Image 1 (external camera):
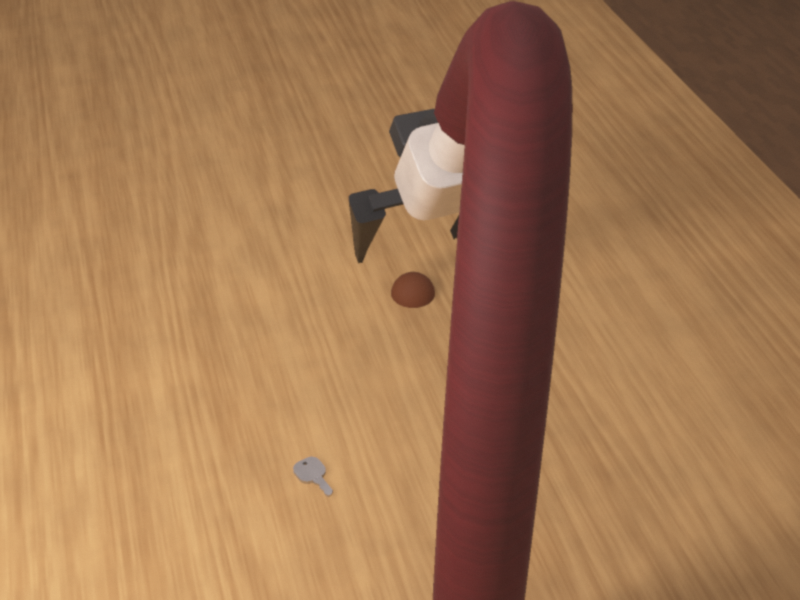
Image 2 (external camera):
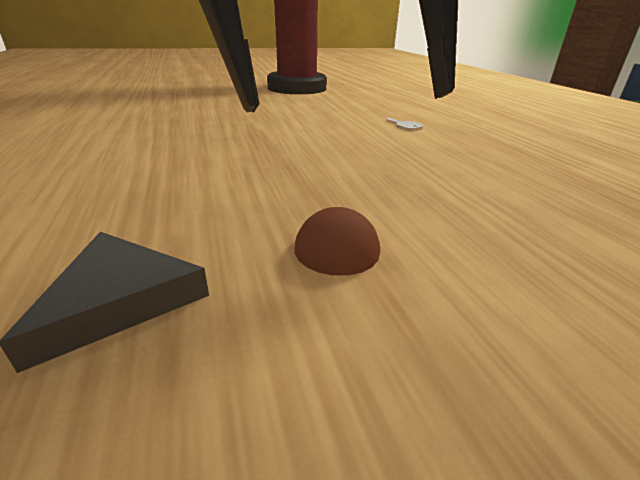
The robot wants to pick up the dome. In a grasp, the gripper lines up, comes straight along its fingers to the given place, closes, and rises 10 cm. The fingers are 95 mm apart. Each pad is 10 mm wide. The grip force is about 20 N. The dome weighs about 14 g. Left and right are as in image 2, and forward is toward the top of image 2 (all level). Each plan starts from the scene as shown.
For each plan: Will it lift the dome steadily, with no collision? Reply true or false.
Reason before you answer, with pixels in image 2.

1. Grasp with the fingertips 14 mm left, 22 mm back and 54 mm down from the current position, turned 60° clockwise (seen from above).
Open fingertips: (254, 199) and (416, 261)
Their height above the table: 18 mm
Way in: clear.
The fingers overlap it by 9 mm from their tips.
They meet a corner or a slope.
That's too steep for friction to hold.
Answer: false

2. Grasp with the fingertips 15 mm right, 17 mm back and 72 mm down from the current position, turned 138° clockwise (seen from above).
Open fingertips: (346, 308) and (399, 214)
Their height above the table: 0 mm
Way in: a finger hits the table at (409, 215).
Answer: false
